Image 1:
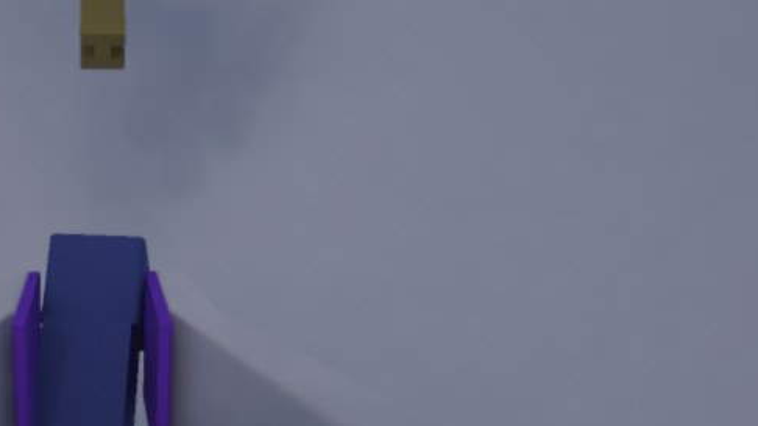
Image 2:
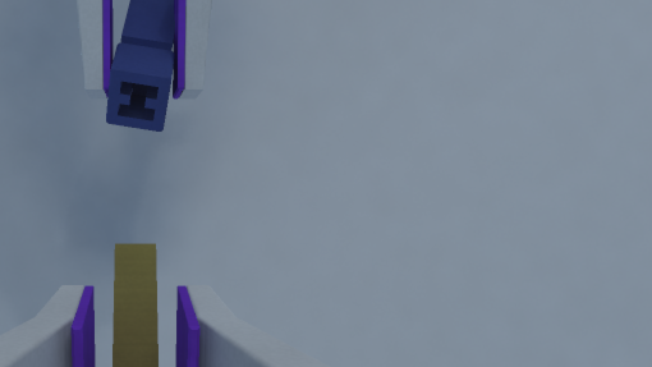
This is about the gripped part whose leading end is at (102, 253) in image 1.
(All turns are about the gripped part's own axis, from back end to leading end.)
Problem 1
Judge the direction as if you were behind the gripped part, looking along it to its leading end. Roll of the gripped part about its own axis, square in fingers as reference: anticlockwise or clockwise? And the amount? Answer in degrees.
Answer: anticlockwise, 7°
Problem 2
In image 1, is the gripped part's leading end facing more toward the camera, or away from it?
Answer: away
